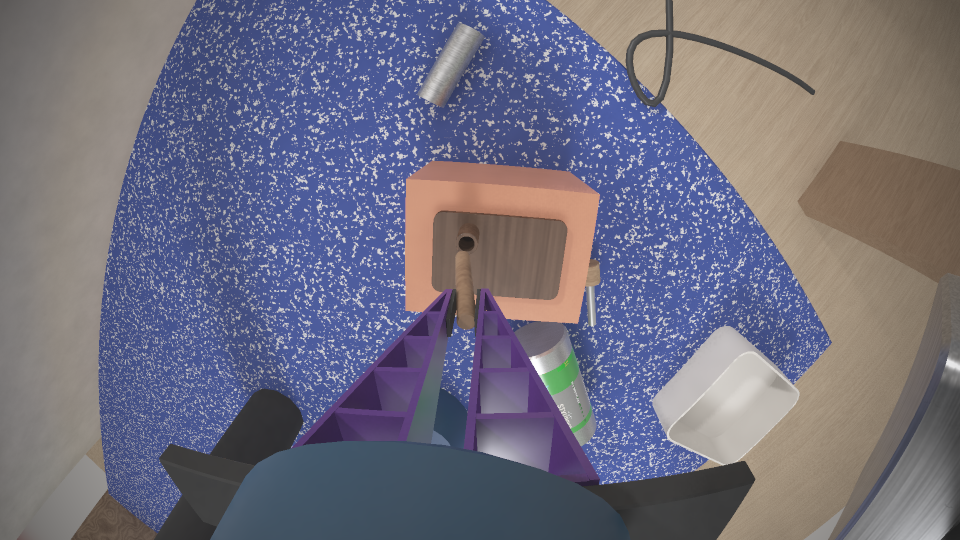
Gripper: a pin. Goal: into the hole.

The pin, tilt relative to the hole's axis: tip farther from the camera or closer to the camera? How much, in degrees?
closer, 2°

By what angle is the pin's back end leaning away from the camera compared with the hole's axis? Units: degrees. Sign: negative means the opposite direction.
+2

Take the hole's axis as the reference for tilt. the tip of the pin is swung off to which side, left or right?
left

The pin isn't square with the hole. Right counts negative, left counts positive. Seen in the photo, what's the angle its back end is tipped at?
-6°

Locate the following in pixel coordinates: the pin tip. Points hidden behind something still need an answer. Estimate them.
(462, 257)

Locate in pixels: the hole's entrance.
(466, 244)

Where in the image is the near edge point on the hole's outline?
(468, 236)

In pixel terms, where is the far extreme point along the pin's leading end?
(461, 262)

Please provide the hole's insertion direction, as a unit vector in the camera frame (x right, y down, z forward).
[0.03, -0.37, 0.93]

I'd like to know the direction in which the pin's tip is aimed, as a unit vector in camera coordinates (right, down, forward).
[-0.06, -0.42, 0.90]

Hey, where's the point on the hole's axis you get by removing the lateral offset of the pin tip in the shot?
(463, 257)

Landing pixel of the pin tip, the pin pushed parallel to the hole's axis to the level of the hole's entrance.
(465, 243)
